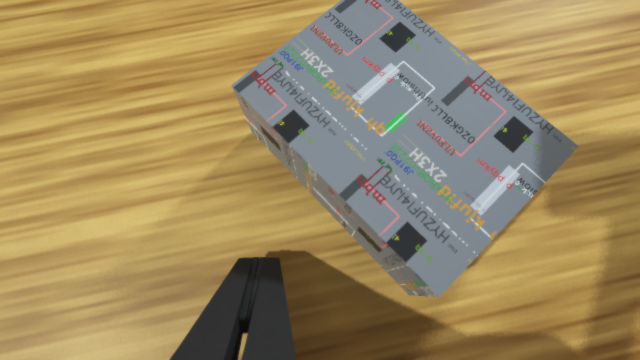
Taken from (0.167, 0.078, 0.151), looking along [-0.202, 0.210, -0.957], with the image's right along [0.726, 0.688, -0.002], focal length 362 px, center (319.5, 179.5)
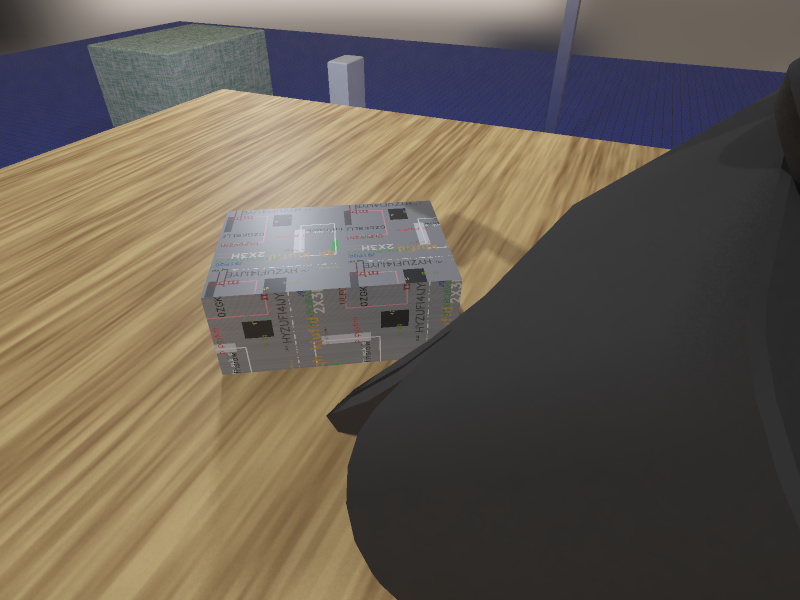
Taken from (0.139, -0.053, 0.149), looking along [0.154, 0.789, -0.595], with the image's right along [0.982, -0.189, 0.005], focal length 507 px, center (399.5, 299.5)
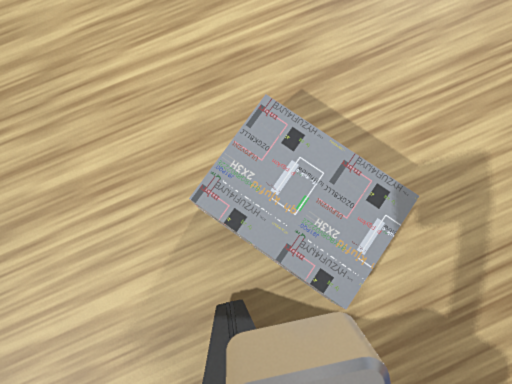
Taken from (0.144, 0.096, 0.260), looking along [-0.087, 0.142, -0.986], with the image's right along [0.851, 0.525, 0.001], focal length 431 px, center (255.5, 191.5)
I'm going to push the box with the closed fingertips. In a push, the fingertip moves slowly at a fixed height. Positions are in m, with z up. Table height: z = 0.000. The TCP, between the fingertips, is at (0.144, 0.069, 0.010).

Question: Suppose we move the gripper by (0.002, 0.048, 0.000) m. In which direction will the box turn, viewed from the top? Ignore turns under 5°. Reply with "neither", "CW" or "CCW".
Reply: neither

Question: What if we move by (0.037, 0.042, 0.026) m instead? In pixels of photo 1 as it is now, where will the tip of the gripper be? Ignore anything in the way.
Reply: (423, 241)

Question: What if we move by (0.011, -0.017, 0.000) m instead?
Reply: (248, 320)

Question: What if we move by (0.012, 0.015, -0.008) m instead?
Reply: (310, 258)
